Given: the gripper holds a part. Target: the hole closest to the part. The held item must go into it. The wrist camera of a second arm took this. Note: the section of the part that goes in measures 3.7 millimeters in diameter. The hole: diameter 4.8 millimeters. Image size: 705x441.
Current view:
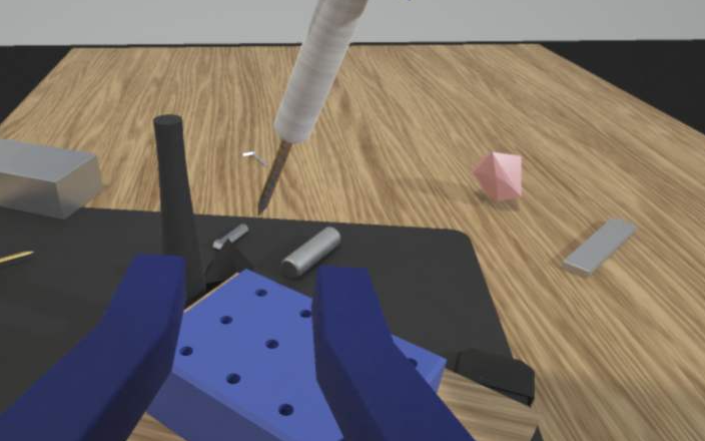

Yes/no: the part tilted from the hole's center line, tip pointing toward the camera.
No
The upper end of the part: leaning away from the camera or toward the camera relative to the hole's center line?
Toward
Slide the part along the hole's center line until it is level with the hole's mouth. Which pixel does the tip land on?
x=258, y=289
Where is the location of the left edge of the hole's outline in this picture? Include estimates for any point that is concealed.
x=254, y=292
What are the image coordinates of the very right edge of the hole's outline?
x=267, y=292
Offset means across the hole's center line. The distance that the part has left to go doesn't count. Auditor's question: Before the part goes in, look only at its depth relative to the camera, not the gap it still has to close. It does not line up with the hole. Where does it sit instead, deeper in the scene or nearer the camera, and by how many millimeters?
Deeper in the scene, 1.9 mm
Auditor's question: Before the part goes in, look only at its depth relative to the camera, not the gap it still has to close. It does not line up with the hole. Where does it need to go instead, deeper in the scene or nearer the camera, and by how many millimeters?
Nearer the camera, 1.9 mm
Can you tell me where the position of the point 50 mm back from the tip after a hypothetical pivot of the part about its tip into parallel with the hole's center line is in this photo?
x=258, y=67
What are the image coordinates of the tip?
x=258, y=215
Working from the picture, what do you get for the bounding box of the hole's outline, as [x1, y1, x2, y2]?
[254, 289, 267, 296]
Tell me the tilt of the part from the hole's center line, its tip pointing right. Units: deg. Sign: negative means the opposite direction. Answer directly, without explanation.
-16.1
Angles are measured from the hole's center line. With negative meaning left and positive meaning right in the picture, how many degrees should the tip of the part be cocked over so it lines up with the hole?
16.1°
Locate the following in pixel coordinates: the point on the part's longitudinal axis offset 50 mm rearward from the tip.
x=307, y=90
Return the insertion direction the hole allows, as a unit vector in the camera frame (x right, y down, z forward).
[0.00, 0.79, 0.61]
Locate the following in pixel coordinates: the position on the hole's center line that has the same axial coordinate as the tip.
x=261, y=218
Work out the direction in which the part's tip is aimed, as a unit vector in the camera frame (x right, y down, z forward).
[-0.27, 0.60, 0.75]
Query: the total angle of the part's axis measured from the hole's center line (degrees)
20.9 degrees
